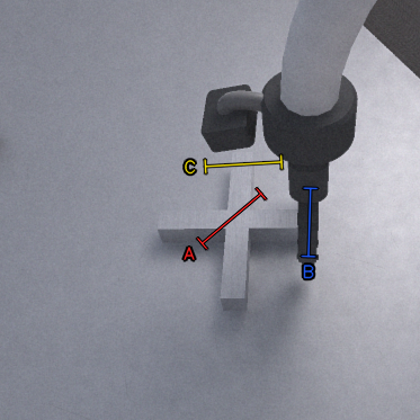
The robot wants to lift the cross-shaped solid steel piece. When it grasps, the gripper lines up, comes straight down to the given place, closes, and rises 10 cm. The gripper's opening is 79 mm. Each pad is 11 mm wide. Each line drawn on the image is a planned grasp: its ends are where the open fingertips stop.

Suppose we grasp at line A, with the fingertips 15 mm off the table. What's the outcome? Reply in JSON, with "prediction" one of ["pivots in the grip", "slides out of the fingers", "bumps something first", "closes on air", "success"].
{"prediction": "success"}
